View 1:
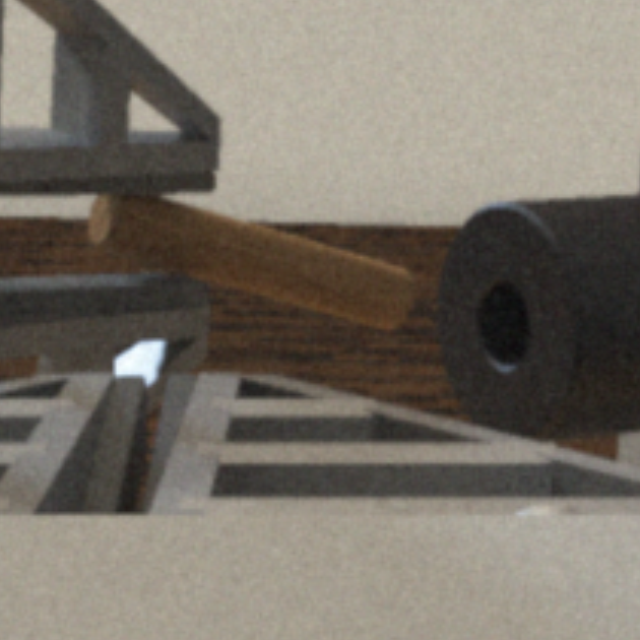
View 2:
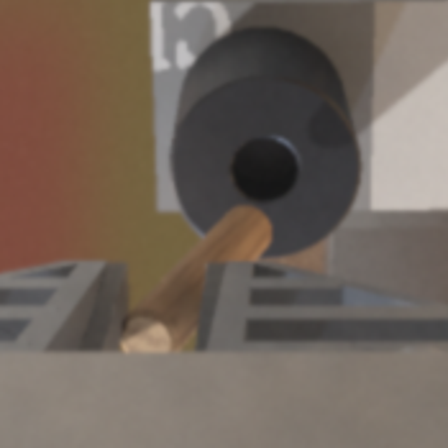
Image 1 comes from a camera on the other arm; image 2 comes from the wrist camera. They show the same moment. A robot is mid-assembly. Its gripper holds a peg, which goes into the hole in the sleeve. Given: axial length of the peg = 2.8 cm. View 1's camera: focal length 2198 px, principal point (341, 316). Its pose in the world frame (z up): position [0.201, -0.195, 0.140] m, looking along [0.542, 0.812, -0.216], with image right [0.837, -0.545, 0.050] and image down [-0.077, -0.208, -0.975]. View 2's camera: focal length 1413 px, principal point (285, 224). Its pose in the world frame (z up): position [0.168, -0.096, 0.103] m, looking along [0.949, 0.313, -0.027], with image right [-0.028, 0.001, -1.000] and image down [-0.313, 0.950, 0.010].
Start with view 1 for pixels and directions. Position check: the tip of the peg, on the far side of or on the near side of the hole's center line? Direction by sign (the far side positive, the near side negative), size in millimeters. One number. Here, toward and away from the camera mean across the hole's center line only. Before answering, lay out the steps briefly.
View 1: tip at (398, 300), hole at (502, 324)
View 2: tip at (248, 228), hole at (265, 170)
Let g be the gap along the axis, d the offset away from view 1's camera, and s the offset downward in view 1
s ≈ -2.7 mm
In view 1 it looks 8.4 mm out along the axis: 0.82 g + 0.58 d + 0.01 s = 8.4
In view 2 it looks 5.8 mm out along the axis: 0.31 g + 0.93 d - 0.2 s = 5.8
Solving: g = 8.2 mm, d = 2.9 mm
=> +2.9
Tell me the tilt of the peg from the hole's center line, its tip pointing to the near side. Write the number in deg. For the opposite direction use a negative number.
-5
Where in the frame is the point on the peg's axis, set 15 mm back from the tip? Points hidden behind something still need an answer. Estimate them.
(248, 257)
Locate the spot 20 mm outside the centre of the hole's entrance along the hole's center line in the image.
(294, 343)
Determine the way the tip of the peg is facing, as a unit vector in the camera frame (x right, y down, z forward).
[0.80, 0.22, 0.56]
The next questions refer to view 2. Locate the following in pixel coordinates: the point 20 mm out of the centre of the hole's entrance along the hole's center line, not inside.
(268, 236)
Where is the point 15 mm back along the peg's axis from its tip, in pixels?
(199, 282)
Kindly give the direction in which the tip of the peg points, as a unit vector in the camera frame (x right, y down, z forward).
[0.27, -0.32, 0.91]
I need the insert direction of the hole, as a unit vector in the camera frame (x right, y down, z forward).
[-0.03, -0.34, 0.94]
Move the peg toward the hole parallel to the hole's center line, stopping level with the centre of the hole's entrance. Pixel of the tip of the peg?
(248, 202)
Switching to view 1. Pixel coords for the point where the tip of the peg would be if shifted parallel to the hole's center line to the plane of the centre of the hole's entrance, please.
(479, 294)
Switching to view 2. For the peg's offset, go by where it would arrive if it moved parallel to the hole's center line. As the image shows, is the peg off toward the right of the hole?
No
